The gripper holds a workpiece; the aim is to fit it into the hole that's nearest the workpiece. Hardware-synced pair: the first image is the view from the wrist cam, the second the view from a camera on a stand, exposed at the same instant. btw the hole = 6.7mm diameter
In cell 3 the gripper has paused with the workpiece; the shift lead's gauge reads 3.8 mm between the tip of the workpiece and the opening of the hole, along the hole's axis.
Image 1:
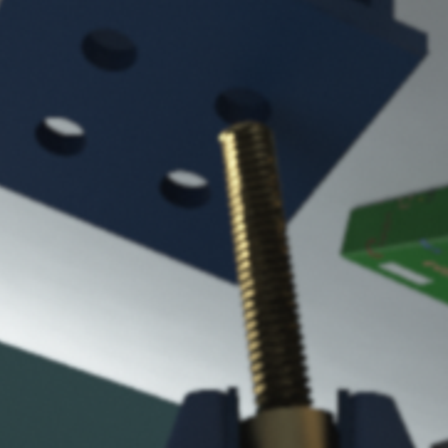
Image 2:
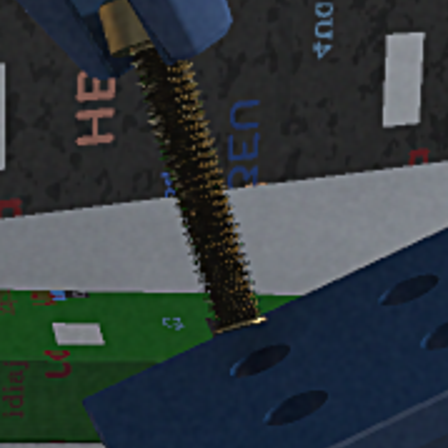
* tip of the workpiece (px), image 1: (246, 133)
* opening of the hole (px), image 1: (242, 108)
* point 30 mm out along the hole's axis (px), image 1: (209, 342)
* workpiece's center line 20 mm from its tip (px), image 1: (271, 315)
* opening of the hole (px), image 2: (260, 360)
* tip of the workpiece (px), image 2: (240, 328)
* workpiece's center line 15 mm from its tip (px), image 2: (198, 185)
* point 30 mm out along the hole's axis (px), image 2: (135, 94)
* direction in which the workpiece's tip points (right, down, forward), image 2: [0.27, 0.96, 0.11]
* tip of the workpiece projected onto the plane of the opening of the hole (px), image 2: (255, 360)
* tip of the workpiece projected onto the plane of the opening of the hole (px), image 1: (249, 108)
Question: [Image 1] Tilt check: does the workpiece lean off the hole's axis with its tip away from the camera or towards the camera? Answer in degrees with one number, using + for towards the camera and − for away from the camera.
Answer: 16
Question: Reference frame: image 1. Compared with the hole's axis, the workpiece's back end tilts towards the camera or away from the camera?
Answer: away
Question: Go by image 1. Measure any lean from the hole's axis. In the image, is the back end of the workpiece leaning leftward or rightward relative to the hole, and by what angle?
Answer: Rightward, 14°
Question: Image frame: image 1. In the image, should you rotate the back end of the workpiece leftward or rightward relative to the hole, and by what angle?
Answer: Leftward, 14°
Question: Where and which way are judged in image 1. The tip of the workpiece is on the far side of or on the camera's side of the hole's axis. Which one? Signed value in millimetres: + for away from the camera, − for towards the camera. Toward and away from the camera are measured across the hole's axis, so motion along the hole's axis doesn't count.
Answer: -0.1
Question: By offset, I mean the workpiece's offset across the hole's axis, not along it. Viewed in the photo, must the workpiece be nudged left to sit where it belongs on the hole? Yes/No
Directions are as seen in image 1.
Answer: Yes
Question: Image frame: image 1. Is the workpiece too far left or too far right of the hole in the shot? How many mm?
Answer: Right, 0.8 mm
